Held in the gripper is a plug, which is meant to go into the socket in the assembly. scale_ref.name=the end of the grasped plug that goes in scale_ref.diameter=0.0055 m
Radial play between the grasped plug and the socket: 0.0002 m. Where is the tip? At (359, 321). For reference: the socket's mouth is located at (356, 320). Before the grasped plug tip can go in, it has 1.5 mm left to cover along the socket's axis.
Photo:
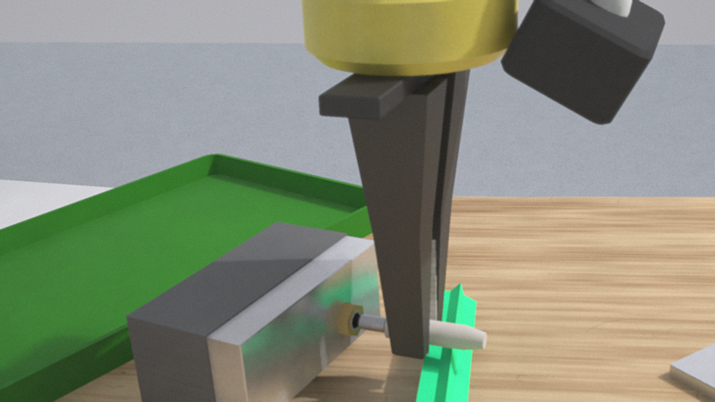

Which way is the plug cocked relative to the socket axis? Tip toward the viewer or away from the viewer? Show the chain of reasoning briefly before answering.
Tip at (359, 321)
30 mm back along its center line: (440, 333)
If it were straight, that would be at (435, 338)
The difference has a component of 4.9 px away from the viewer
At about 1.14 px/mm, that's 4.9 / 1.14 = 4.3 mm
Its rear end leans asin(4.3 / 30) = 8° that way, so its tip points toward the viewer
Answer: Toward
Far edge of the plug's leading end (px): (361, 321)
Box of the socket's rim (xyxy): [351, 312, 360, 328]
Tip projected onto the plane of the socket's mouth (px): (356, 320)
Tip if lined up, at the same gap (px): (359, 321)
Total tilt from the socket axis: 9°
